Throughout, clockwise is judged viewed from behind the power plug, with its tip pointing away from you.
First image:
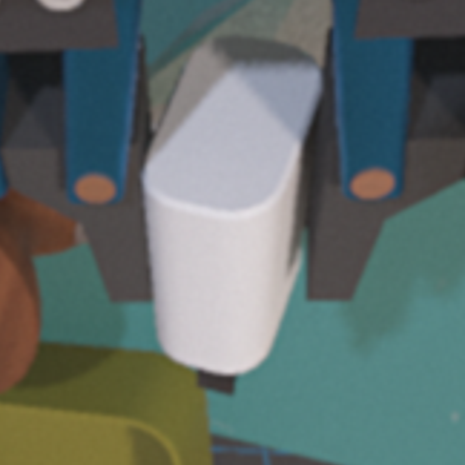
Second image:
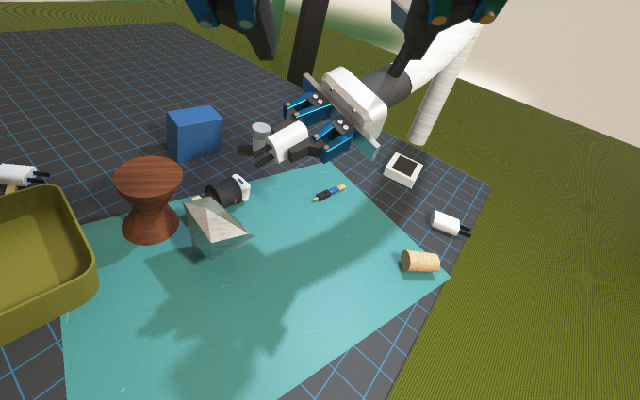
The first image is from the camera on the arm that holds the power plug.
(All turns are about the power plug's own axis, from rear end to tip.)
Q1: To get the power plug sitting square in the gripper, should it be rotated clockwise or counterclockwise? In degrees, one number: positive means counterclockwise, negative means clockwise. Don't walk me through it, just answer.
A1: 17
